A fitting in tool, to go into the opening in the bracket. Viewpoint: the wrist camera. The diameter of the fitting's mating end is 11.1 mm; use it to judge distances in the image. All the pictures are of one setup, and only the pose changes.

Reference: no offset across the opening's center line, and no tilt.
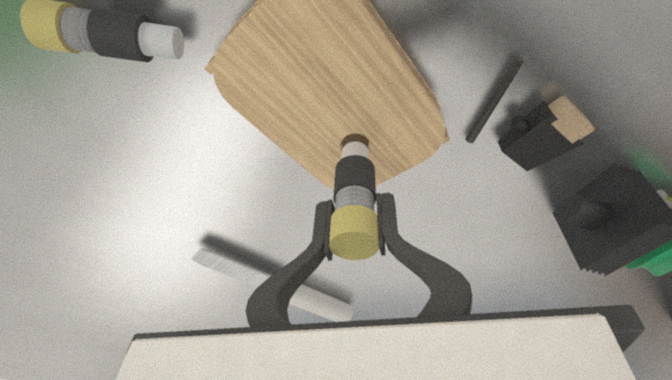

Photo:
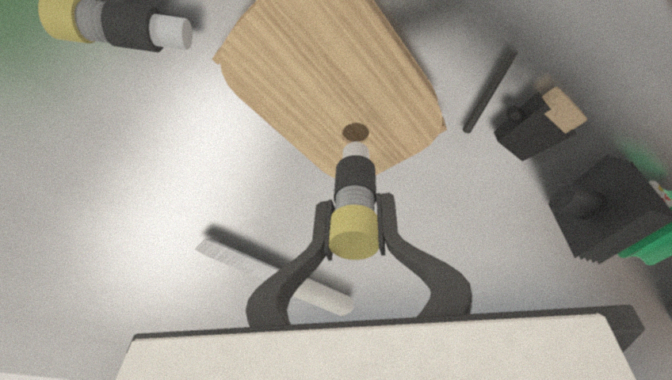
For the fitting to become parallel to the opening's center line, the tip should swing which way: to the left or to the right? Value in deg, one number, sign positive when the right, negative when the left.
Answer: 0

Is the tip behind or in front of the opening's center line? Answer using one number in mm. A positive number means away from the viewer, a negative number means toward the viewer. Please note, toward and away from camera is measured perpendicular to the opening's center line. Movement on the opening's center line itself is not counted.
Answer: 0

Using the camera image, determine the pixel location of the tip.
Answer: (355, 151)

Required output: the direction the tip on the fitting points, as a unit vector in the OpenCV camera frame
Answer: [0.05, -0.72, 0.69]

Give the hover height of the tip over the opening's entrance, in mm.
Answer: 12 mm

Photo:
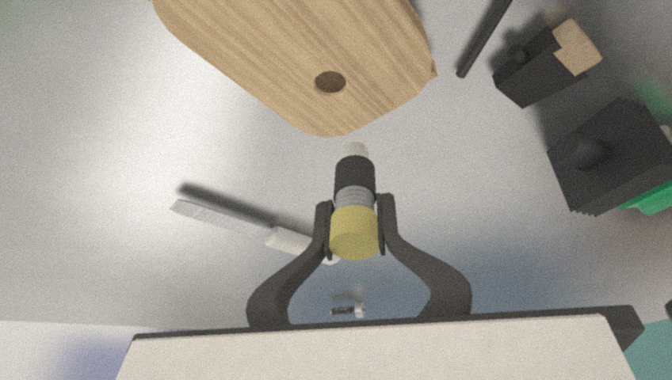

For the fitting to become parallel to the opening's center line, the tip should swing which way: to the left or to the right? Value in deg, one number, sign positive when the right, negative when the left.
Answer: -2

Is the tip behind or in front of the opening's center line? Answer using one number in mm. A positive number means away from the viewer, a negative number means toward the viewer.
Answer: 26

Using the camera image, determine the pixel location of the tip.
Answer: (355, 151)

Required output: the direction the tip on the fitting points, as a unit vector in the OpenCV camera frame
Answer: [0.04, -0.73, 0.68]

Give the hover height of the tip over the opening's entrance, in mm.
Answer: 11 mm

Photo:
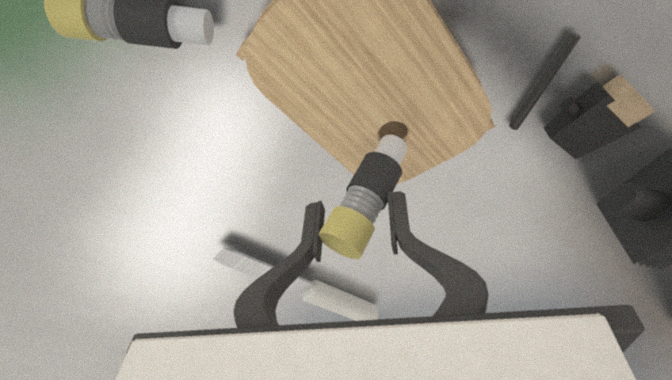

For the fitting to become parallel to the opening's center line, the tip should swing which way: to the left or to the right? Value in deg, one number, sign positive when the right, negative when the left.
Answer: -28

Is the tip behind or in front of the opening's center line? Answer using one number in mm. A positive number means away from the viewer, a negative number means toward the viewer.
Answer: 2

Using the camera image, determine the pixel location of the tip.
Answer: (394, 144)

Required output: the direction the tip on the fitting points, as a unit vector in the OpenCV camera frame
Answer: [0.46, -0.78, 0.42]

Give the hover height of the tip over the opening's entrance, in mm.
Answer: 4 mm

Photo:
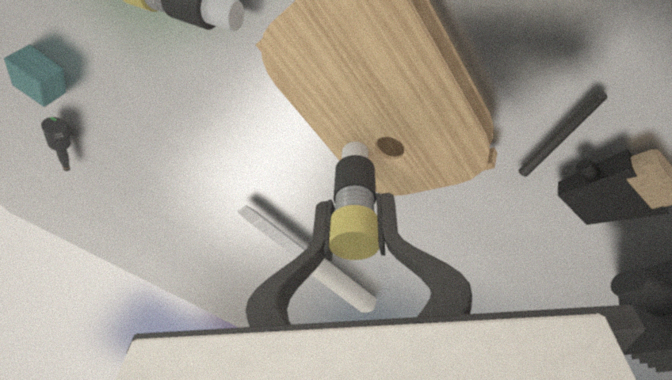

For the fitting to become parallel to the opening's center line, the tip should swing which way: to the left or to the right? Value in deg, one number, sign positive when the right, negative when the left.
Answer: 18

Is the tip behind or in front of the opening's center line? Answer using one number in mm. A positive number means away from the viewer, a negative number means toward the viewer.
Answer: 7

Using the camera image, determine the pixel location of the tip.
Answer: (355, 151)

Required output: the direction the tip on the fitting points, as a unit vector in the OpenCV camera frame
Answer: [0.04, -0.73, 0.68]

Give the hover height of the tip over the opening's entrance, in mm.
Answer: 2 mm
